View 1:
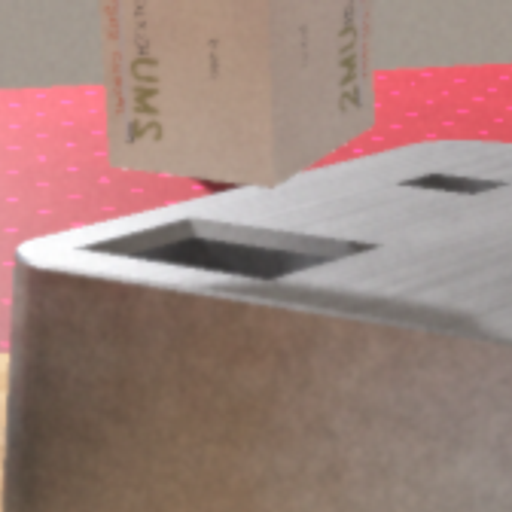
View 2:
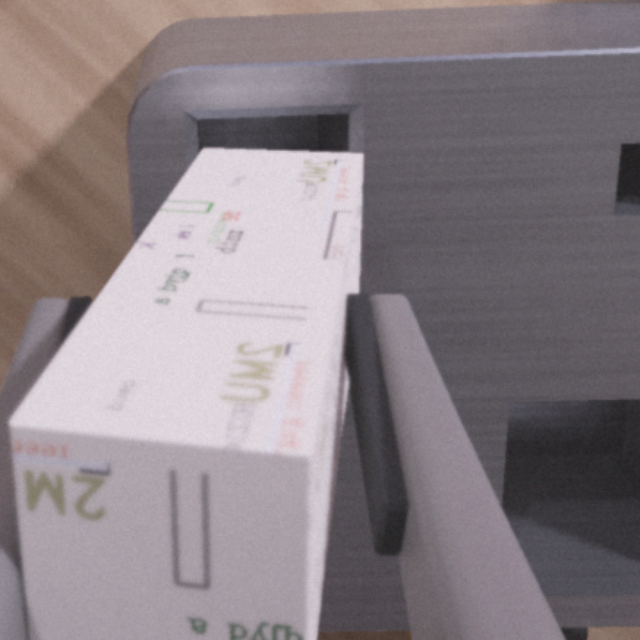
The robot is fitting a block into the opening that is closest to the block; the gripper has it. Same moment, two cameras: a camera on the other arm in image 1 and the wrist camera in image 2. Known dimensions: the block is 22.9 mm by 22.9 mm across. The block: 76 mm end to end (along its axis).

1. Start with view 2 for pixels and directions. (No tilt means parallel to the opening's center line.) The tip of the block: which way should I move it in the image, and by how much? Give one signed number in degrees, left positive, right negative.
11°
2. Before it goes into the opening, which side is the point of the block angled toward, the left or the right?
It's angled toward the right.
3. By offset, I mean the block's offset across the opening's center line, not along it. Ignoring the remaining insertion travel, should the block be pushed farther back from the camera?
No.
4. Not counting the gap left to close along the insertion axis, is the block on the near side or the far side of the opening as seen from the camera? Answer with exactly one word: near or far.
far
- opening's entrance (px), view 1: (227, 247)
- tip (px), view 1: (241, 147)
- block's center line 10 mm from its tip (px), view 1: (238, 66)
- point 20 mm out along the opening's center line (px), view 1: (239, 81)
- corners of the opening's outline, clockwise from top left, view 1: (91, 248), (195, 221), (362, 245), (262, 275)
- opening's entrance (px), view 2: (275, 192)
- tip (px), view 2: (281, 225)
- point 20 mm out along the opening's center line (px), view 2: (286, 238)
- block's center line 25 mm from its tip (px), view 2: (256, 295)
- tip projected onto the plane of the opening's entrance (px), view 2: (275, 197)
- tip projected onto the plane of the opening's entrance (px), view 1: (233, 248)
